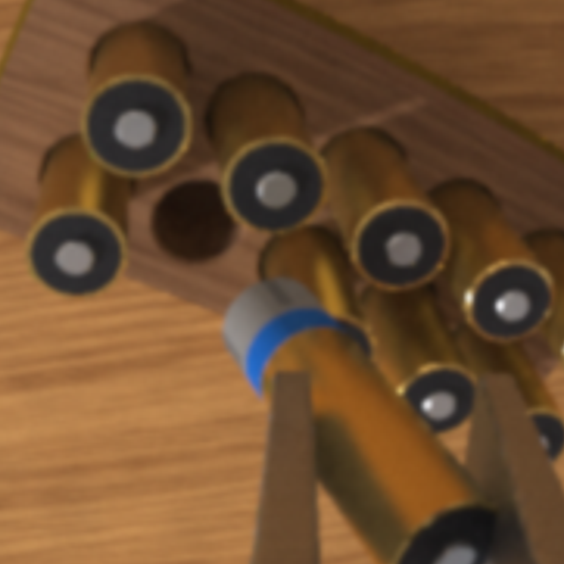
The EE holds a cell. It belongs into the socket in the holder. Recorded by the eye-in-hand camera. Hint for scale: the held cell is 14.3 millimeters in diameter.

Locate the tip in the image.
x=269, y=321

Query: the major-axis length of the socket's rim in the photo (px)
91

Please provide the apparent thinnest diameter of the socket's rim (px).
81

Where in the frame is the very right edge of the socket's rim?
x=244, y=214

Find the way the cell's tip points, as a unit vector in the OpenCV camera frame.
[-0.34, -0.61, 0.71]

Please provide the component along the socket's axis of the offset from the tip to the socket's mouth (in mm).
33.2

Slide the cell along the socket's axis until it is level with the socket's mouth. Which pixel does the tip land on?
x=247, y=225

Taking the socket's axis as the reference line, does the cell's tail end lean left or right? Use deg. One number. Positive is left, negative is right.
-15.9

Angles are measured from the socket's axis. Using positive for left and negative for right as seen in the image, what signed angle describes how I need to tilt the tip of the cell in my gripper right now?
-15.9°

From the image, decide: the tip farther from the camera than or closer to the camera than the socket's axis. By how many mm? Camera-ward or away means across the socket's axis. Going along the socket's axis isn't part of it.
2.1 mm farther

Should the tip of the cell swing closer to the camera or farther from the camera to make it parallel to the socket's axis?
Farther

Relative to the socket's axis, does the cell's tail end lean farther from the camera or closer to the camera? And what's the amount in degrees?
2.6° farther
